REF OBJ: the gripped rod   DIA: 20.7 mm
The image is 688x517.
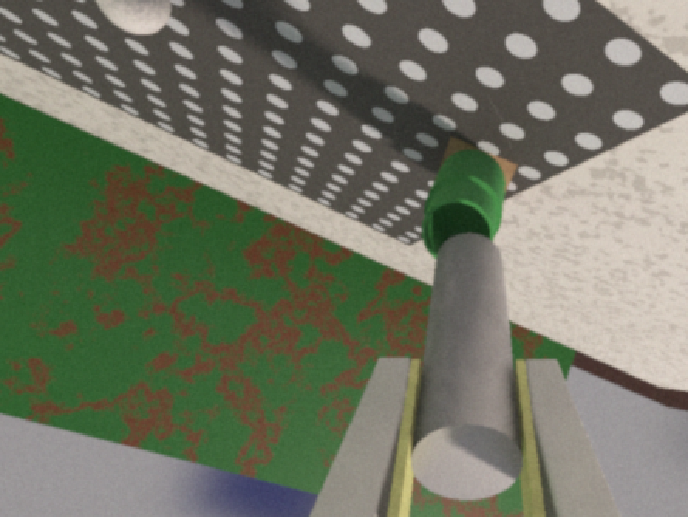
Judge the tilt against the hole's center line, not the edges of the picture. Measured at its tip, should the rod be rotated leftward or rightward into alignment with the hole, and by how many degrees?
Rightward, 5°

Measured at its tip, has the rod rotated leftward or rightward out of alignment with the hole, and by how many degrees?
Leftward, 5°

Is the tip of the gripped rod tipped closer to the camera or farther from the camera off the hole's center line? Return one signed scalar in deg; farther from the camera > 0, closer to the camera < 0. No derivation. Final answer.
-1

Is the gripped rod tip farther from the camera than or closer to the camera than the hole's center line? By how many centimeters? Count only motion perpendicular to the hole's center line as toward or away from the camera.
0.40 cm farther

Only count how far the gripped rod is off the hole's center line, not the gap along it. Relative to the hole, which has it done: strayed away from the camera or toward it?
away
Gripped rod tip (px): (469, 263)
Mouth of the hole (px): (457, 234)
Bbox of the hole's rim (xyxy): [425, 202, 490, 263]
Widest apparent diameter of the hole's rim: 66 px
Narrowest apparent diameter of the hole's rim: 60 px
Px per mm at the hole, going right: 3.1
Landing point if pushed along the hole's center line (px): (472, 249)
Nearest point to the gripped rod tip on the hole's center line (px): (453, 247)
